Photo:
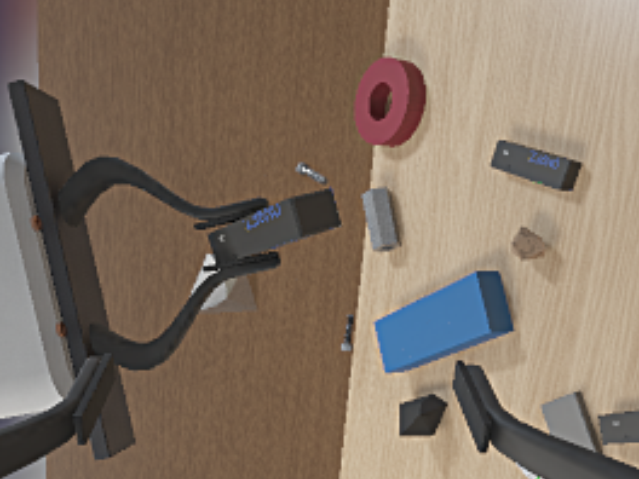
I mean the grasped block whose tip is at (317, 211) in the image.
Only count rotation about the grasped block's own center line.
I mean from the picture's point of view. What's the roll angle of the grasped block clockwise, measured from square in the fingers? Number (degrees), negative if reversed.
-7

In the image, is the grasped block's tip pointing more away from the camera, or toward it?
Toward

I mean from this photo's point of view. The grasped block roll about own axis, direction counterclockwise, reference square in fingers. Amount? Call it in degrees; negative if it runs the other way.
7

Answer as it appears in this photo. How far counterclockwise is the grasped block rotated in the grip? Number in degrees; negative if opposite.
7
